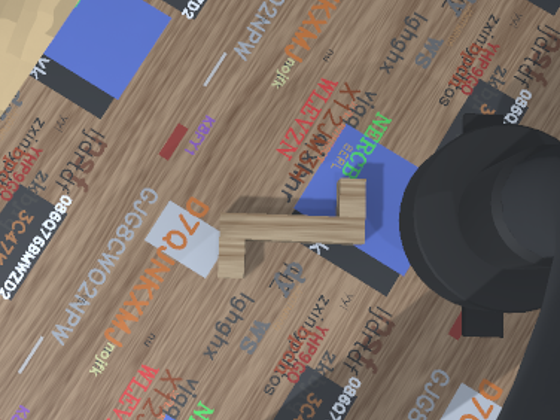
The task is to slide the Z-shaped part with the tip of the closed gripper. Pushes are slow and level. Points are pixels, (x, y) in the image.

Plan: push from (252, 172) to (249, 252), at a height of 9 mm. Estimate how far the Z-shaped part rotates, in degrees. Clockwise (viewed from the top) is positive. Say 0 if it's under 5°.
-30
